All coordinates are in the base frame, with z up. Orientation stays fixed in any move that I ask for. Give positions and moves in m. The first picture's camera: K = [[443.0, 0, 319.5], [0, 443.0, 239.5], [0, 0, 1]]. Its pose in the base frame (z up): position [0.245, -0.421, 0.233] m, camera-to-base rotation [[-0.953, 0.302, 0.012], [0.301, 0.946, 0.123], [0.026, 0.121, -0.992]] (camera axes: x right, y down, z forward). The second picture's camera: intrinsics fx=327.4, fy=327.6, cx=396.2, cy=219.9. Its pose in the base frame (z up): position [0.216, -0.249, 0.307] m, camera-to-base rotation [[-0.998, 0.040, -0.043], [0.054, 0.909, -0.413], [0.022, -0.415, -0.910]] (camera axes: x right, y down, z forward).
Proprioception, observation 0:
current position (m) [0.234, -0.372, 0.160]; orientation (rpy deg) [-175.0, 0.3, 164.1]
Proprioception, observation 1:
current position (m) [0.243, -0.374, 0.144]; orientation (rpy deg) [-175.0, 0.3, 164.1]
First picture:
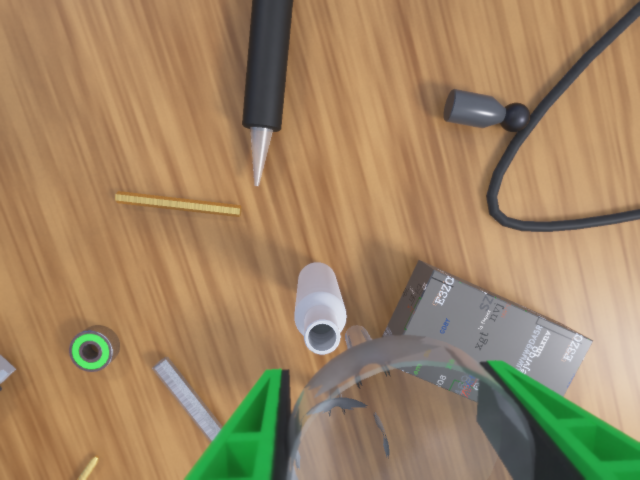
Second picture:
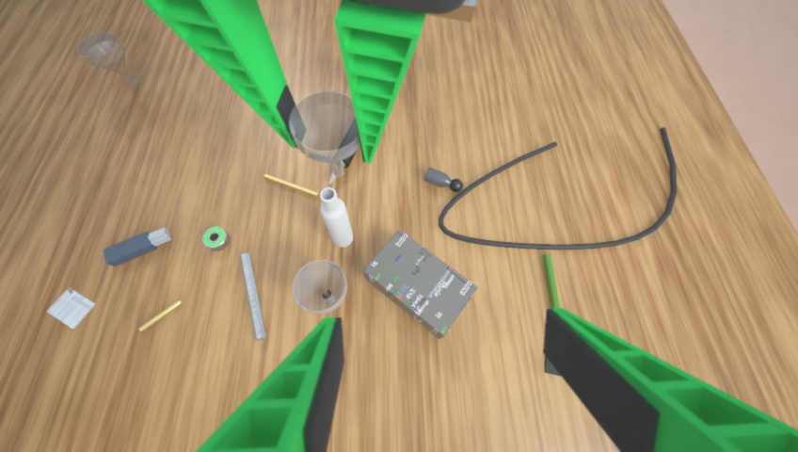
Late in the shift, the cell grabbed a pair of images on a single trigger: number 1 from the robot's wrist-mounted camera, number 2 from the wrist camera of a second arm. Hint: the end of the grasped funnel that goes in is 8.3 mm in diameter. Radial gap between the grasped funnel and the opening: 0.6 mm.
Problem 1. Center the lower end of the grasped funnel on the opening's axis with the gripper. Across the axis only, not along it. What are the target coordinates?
[0.254, -0.370, 0.144]

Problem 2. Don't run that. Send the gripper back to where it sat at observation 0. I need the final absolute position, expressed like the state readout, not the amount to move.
[0.234, -0.372, 0.160]
